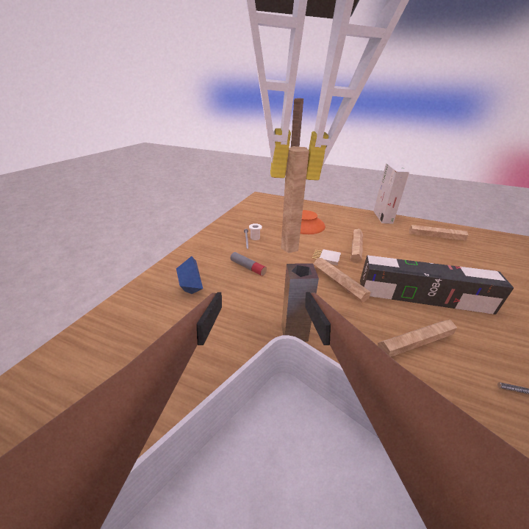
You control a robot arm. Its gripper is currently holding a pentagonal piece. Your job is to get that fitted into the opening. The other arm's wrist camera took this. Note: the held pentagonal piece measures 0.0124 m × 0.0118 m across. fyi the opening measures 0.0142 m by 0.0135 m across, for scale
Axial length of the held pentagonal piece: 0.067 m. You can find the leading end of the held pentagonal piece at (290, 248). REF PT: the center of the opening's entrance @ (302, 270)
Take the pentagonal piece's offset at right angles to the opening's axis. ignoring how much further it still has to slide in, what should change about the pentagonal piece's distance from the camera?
make it closer
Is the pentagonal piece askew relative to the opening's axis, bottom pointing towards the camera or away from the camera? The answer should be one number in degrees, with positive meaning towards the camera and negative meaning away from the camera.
-4
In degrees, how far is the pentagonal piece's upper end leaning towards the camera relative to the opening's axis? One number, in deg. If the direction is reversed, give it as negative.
+4
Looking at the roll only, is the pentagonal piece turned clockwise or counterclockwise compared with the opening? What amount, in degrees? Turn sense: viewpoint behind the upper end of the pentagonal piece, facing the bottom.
0 degrees
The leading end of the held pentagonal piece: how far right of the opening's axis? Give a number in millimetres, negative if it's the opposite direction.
-9.9
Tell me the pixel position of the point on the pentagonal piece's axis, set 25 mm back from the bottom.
(292, 216)
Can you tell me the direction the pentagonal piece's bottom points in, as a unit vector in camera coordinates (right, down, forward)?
[-0.01, 0.79, 0.62]
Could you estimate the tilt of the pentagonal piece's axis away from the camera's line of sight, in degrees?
57
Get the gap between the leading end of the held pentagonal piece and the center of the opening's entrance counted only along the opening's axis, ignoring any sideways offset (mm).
8.0
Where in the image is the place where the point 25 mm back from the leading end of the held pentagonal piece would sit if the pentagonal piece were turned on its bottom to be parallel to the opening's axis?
(292, 215)
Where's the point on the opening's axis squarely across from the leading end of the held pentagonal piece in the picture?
(303, 260)
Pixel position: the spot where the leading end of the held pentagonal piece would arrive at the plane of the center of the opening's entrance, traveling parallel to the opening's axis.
(289, 257)
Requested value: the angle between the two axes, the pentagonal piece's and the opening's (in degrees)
4
